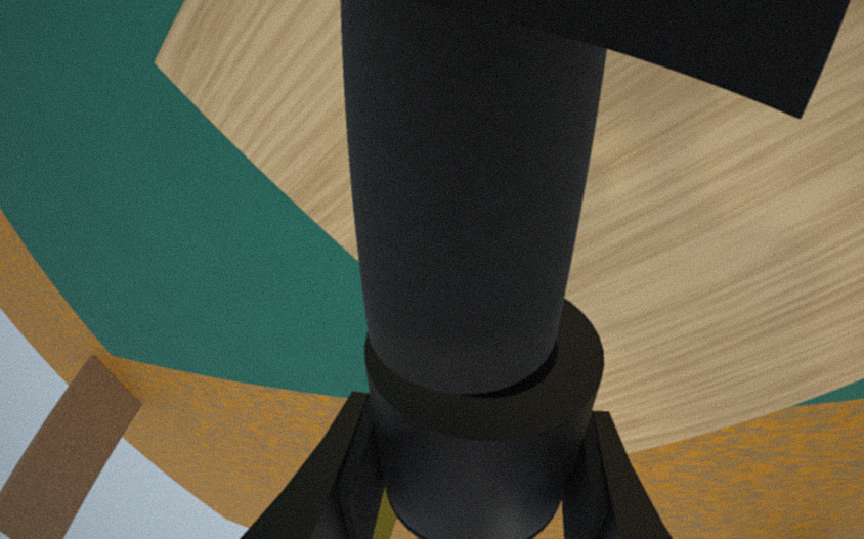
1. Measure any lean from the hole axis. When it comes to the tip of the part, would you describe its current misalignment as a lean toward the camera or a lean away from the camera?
Away

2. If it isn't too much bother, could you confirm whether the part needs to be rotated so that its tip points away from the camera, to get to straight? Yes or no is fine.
No

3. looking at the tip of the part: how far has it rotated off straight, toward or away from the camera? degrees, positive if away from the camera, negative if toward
+3°

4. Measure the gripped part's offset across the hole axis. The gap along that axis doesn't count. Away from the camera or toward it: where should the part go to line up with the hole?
Away from it

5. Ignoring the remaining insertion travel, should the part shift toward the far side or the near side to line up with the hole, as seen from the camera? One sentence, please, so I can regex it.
It should shift toward the far side.

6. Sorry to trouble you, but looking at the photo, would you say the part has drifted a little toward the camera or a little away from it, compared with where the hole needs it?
toward

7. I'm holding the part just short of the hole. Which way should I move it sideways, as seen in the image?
Right.

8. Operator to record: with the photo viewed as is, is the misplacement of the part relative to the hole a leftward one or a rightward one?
Leftward
